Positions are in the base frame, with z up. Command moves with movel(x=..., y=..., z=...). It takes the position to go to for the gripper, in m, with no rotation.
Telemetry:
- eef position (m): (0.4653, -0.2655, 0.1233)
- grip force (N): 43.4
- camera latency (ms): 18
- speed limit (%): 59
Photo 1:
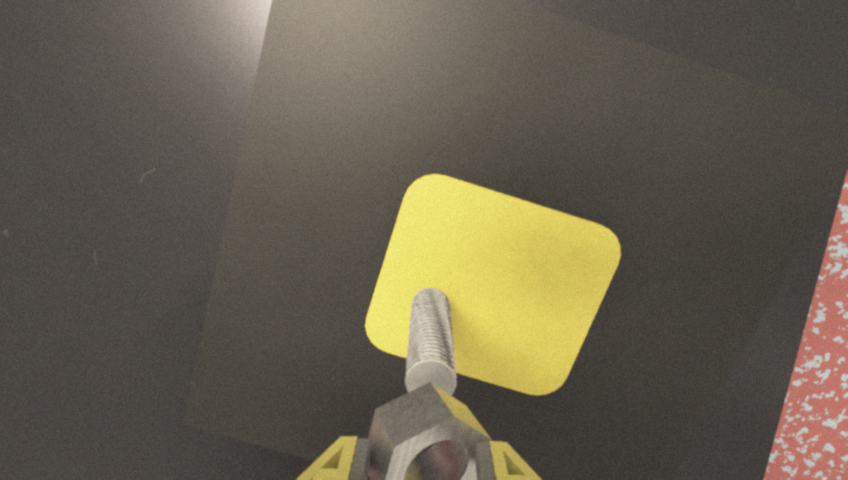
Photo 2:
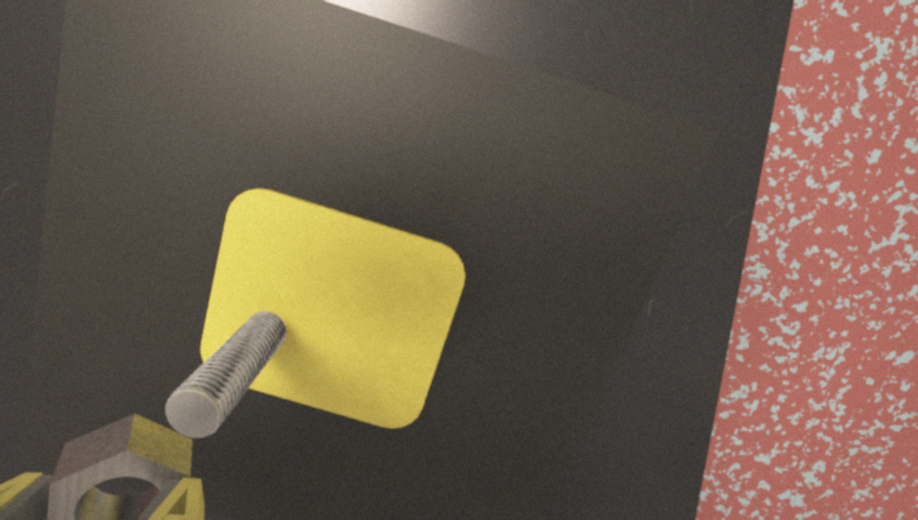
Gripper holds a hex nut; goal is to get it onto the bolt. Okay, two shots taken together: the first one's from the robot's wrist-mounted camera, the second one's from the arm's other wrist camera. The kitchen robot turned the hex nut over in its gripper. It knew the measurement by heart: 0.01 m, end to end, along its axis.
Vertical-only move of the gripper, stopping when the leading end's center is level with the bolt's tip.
movel(x=0.4653, y=-0.2655, z=0.1065)
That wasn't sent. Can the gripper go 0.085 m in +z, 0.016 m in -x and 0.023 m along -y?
movel(x=0.4493, y=-0.2885, z=0.2083)
